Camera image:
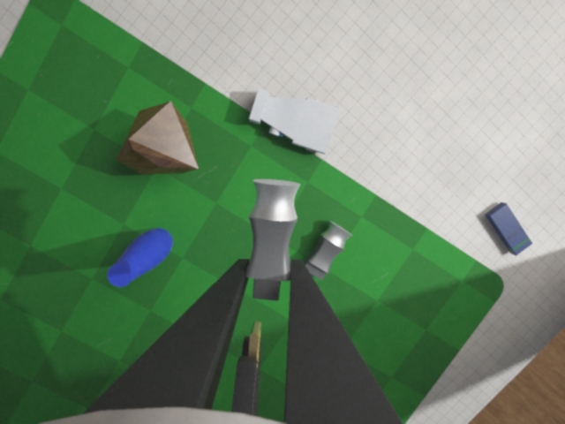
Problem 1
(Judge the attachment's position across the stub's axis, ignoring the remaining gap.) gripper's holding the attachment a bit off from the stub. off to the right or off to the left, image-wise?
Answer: to the right
